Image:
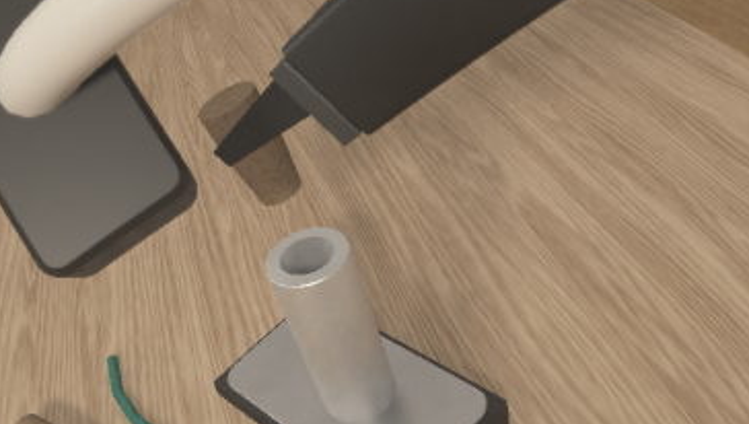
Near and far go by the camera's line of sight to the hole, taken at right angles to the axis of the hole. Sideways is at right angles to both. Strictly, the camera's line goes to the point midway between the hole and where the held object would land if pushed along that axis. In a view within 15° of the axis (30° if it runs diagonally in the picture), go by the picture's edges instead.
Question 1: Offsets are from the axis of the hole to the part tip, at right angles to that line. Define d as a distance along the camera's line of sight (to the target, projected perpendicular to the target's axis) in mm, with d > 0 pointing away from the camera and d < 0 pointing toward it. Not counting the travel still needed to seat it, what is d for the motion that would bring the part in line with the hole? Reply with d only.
-2.6
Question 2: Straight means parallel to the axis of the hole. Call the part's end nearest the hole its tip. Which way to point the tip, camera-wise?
Away from the camera.
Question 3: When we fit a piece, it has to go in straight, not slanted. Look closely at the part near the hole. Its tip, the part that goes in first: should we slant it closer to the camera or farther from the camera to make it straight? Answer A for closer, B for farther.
B
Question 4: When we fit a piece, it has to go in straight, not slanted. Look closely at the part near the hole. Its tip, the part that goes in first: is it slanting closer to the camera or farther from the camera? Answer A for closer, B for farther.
A
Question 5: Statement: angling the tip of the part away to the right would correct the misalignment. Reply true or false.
false
